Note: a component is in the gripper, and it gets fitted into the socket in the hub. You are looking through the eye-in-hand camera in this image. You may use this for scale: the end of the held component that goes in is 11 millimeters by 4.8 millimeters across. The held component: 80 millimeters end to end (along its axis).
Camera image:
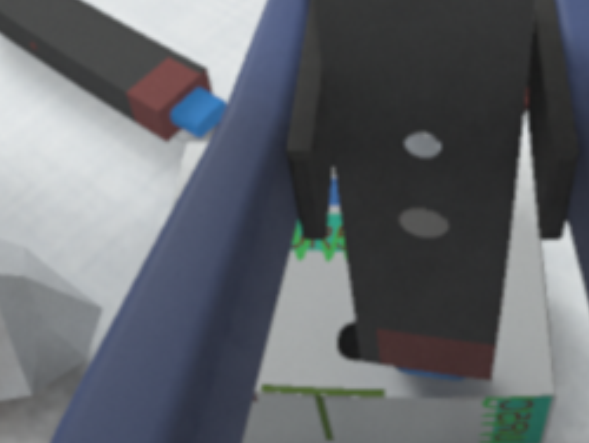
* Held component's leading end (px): [432, 363]
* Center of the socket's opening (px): [382, 341]
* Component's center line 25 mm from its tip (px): [432, 271]
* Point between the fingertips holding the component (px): [432, 33]
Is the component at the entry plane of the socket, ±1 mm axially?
Yes
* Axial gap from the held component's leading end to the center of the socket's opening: 0.2 mm
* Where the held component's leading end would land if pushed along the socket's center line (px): [432, 363]
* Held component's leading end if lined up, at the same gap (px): [382, 341]
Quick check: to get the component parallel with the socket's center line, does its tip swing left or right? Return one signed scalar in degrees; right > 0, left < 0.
0
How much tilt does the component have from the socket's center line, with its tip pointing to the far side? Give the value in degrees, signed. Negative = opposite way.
1
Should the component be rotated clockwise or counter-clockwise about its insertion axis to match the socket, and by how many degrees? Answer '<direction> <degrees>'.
counter-clockwise 9
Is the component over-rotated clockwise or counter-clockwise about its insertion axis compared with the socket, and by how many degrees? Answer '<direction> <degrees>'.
clockwise 9
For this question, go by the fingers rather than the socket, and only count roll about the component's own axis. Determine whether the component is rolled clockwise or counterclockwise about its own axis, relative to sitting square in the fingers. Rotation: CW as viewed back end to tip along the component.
Clockwise
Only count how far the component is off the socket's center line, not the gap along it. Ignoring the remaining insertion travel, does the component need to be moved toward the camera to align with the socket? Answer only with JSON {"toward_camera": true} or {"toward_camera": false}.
{"toward_camera": false}
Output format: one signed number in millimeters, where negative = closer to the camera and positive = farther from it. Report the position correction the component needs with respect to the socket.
4.0
